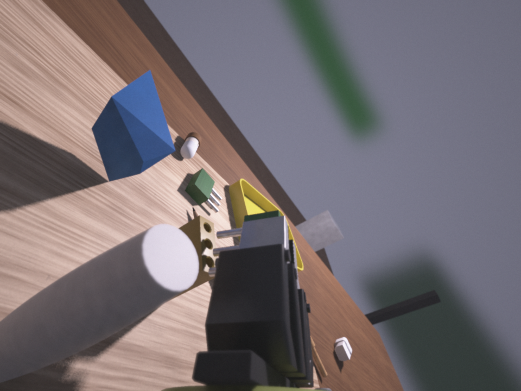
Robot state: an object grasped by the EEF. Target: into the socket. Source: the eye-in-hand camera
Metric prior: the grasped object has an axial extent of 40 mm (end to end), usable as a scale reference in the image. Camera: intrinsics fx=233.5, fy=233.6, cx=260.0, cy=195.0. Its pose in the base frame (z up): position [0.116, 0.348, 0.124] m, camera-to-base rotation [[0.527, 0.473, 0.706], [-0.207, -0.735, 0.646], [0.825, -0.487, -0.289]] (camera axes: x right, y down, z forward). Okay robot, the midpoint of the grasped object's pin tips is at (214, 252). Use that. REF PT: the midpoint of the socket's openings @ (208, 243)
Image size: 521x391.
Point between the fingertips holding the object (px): (270, 235)
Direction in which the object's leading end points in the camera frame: [-0.96, 0.17, 0.23]
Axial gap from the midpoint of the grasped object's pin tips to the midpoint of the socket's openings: 4.0 mm
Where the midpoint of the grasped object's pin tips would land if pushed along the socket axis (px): (209, 255)
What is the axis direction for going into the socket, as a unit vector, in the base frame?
[0.00, 0.00, -1.00]
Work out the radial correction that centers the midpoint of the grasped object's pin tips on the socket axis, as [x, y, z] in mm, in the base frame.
[0.4, 7.8, 0.0]
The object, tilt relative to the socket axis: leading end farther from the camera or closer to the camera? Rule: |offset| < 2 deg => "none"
Closer
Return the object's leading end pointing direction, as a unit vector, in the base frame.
[-0.26, 0.22, -0.94]
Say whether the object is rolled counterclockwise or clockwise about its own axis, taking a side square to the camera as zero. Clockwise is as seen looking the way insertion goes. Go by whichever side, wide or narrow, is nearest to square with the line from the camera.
Clockwise
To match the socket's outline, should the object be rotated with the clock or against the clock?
against
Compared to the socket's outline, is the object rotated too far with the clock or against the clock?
with
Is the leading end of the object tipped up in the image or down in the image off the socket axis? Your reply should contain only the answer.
Up
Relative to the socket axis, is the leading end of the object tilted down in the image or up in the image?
Up
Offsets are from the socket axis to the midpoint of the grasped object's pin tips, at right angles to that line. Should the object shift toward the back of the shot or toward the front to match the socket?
Toward the back
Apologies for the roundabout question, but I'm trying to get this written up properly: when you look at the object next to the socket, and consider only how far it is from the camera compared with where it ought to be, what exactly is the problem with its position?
It's too close to the camera
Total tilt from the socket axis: 20 deg
